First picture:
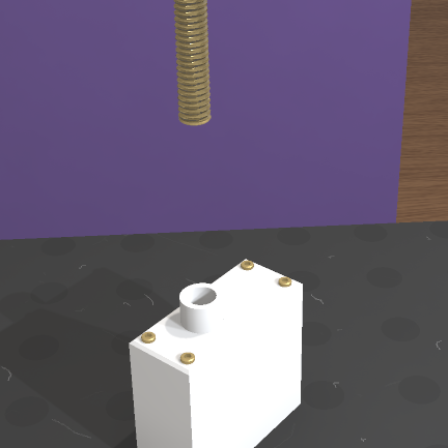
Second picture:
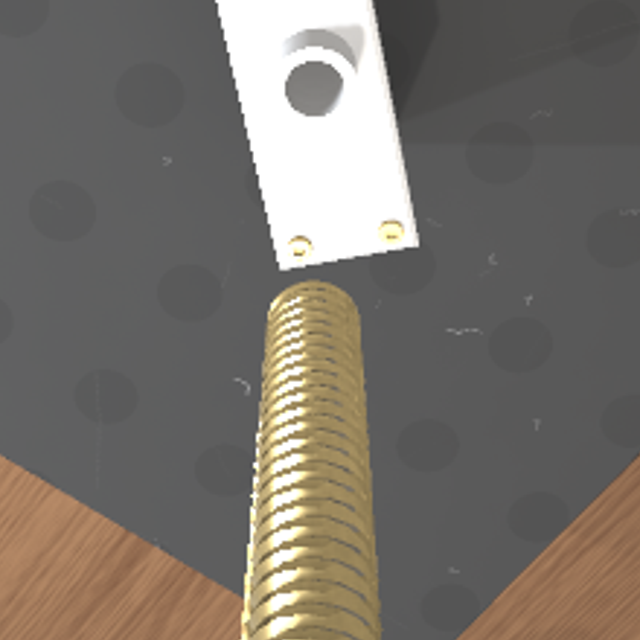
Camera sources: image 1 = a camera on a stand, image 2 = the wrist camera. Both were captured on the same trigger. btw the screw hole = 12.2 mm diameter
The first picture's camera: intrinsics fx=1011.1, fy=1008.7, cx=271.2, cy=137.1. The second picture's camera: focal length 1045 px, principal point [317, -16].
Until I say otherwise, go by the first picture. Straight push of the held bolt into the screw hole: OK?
Yes. It's lined up and straight, so push it straight in.
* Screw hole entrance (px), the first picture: [201, 295]
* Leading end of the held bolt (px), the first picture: [194, 119]
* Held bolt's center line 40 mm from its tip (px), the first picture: [190, 15]
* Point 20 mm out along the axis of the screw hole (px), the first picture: [199, 254]
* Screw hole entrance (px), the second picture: [314, 89]
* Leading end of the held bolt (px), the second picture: [313, 319]
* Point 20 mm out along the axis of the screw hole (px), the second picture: [314, 129]
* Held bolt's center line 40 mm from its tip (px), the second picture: [311, 577]
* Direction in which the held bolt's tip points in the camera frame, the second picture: [0.00, -0.27, 0.96]
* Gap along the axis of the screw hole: 79 mm
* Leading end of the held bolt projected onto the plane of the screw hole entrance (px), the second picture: [314, 89]
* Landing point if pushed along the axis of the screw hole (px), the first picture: [201, 295]
